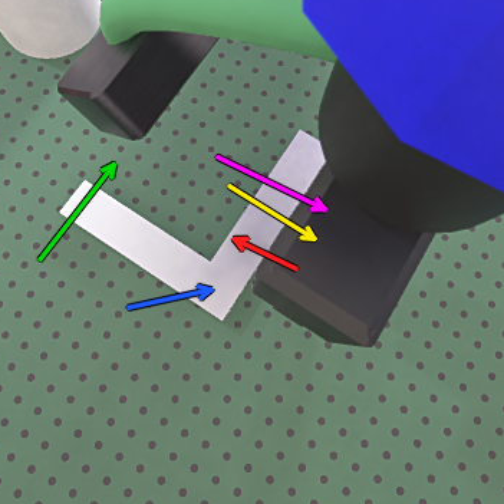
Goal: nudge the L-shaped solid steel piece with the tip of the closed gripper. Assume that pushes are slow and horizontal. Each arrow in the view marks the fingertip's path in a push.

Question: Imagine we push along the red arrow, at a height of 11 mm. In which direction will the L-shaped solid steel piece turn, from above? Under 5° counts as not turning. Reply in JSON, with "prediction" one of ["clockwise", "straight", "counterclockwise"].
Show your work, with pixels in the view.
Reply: The push goes from (296, 268) to (234, 239).
In the view, it goes mostly left.
The center of mass is at (209, 229).
The push's line passes through the center of mass.
Pushing left, through the center of mass, slides it with almost no turn.
Answer: {"prediction": "straight"}
